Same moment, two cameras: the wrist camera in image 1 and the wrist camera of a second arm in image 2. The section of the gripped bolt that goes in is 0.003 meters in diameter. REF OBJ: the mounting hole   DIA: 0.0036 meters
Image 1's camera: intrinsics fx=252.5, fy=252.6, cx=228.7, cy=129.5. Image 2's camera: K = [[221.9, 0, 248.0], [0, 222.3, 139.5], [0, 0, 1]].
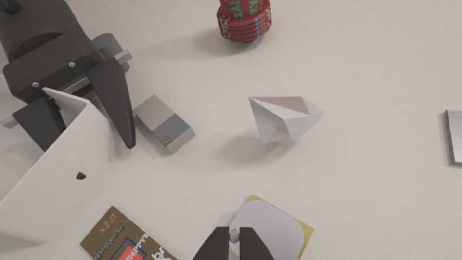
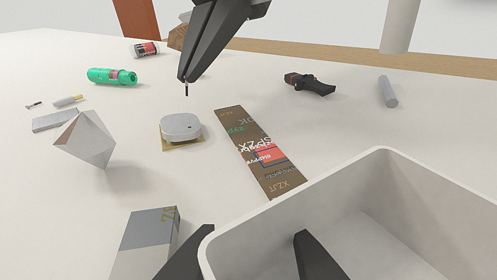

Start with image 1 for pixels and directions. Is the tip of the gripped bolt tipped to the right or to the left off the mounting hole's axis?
Left
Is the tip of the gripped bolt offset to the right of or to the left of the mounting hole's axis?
Right
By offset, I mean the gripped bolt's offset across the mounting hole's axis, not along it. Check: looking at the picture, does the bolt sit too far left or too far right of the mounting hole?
Too far right
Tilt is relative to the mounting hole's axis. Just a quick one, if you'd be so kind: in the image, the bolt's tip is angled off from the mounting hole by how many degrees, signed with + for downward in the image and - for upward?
-17°
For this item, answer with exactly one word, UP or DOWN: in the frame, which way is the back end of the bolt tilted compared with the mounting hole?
DOWN
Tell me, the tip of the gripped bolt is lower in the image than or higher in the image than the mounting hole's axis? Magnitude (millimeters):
Lower, 2 mm
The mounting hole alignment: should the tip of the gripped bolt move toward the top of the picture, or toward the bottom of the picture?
Up
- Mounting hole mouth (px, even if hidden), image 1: x=243, y=235
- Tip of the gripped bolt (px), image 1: x=234, y=231
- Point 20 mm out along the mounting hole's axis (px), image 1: x=235, y=230
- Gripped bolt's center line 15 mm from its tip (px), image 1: x=234, y=236
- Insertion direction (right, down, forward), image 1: [0.26, 0.48, 0.83]
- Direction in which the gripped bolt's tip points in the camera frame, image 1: [0.02, 0.23, 0.97]
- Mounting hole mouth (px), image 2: x=189, y=127
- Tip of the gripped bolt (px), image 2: x=186, y=96
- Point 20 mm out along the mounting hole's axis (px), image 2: x=187, y=107
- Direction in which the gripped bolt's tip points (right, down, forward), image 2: [-0.03, 0.98, 0.19]
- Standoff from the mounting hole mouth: 30 mm
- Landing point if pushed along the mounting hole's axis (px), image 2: x=189, y=125
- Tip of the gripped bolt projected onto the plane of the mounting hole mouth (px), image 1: x=246, y=238
